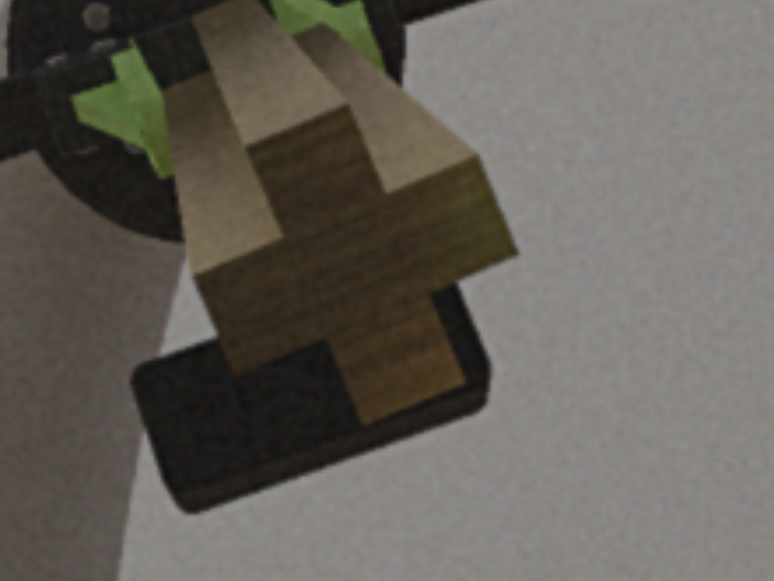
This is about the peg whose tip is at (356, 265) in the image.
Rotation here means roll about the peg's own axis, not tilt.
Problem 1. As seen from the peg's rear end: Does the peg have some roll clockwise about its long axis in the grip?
Yes
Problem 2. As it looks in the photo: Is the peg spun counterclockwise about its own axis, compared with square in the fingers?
Yes
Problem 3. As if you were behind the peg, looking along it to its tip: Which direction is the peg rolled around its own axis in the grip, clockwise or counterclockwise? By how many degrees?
5 deg clockwise
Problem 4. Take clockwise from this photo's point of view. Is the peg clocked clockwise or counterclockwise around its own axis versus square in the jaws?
Counterclockwise
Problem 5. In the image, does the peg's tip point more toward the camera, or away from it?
Toward
